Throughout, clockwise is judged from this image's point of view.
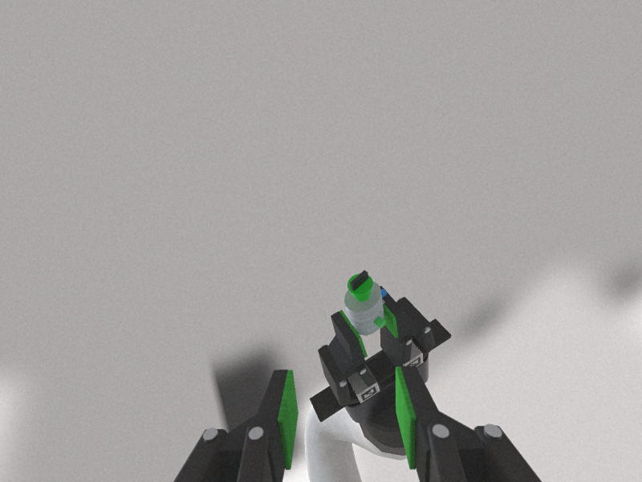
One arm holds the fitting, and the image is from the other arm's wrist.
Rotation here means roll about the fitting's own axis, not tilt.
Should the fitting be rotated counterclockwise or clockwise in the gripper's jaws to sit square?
clockwise
